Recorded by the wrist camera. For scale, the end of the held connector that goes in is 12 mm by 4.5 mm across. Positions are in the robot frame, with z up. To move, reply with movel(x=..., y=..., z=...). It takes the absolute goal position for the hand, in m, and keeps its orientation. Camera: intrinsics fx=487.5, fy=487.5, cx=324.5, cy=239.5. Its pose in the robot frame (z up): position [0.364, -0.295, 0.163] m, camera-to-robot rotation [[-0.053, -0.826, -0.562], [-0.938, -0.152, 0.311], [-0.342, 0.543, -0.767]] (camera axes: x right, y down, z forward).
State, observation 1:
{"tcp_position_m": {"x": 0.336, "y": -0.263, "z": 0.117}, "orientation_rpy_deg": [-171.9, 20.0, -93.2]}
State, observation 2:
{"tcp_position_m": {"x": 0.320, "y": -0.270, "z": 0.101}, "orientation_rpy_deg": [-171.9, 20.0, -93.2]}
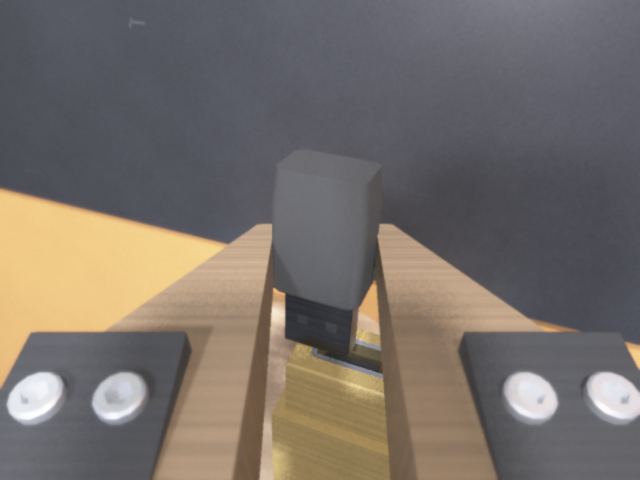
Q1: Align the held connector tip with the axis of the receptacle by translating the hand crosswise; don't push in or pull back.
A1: movel(x=0.319, y=-0.276, z=0.101)
